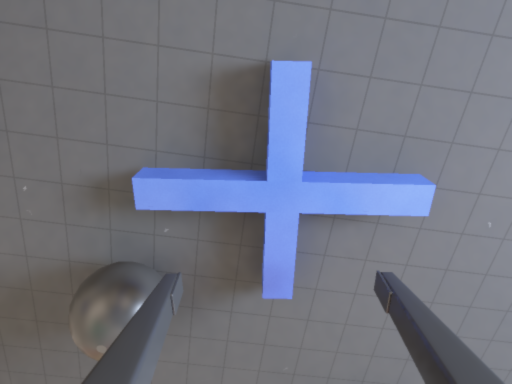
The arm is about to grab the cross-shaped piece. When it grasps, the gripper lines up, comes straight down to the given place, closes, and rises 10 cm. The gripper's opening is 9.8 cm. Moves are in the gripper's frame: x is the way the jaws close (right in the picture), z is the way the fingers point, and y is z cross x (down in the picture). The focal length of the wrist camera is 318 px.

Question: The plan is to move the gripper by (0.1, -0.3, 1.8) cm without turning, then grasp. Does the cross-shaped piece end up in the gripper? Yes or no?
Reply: No

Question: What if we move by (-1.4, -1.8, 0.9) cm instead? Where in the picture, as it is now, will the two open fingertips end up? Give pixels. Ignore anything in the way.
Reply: (155, 242) and (346, 241)

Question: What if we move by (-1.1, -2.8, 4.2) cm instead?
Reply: (174, 199) and (338, 197)

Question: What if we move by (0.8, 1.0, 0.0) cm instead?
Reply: (200, 297) and (388, 295)

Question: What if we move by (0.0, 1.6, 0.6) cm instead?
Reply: (187, 298) and (367, 297)
